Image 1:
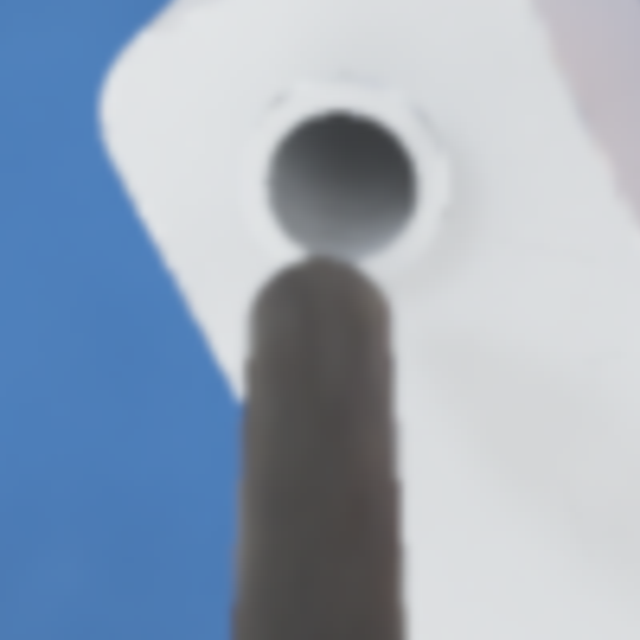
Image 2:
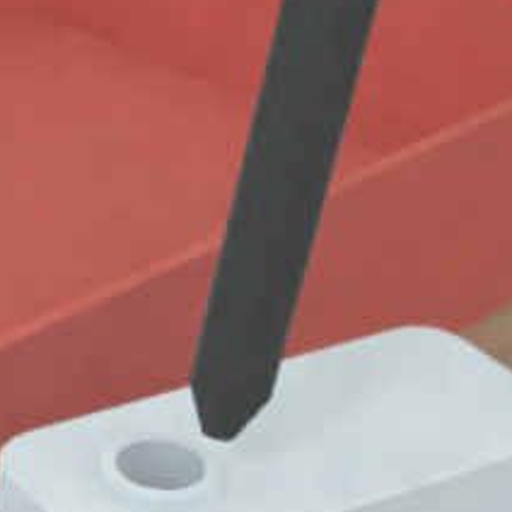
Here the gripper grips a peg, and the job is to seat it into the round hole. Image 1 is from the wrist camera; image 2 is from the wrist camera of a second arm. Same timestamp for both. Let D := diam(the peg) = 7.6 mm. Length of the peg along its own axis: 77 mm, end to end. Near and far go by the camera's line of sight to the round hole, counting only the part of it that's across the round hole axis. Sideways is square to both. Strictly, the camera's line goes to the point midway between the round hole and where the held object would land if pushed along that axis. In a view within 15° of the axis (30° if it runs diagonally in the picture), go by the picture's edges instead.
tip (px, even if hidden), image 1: [319, 291]
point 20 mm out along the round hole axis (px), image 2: [188, 266]
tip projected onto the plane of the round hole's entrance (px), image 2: [212, 468]

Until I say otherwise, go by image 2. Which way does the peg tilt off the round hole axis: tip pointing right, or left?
left

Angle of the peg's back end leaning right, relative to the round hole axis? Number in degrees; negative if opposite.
5.1

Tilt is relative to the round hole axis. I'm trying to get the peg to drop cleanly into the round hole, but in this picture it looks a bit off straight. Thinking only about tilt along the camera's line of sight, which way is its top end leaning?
Away from the camera

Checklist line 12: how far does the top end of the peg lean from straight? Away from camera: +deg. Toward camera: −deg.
9.3°

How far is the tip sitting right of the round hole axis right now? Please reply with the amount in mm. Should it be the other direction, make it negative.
4.7
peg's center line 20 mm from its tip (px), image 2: [273, 219]
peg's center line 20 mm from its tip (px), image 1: [319, 453]
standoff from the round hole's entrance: 3.8 mm
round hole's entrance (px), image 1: [341, 187]
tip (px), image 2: [218, 433]
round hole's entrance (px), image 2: [160, 464]
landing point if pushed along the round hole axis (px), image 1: [329, 272]

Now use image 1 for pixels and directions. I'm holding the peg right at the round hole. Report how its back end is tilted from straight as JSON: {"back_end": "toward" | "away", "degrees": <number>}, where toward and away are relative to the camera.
{"back_end": "away", "degrees": 2.7}

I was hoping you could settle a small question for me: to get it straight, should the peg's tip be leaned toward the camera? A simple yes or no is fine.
No
